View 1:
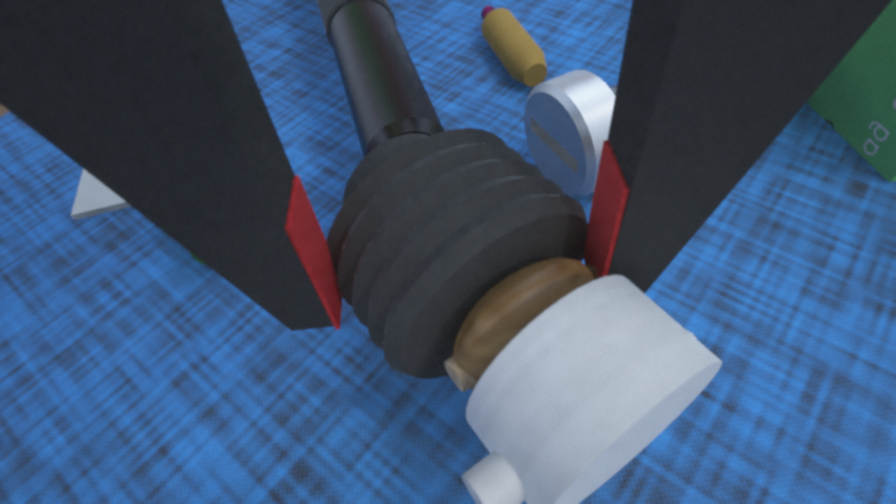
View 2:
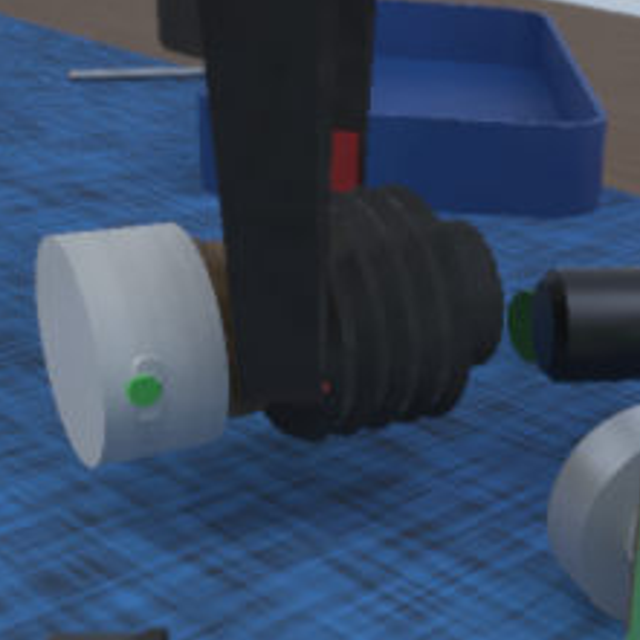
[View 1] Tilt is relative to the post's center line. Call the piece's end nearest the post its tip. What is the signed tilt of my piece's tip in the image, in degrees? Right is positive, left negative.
-18°

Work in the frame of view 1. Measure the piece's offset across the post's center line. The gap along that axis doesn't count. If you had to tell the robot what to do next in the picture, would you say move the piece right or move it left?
I'd say move it right.

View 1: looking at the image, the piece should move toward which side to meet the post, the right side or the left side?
the right side

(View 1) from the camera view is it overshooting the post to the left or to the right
to the left

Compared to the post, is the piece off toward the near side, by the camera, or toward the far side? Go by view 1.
Toward the near side, 4.8 mm.

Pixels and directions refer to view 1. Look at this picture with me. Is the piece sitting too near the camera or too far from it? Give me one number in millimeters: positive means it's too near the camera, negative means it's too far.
+4.8 mm

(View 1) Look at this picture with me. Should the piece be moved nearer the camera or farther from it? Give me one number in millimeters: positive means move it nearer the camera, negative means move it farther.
-4.8 mm
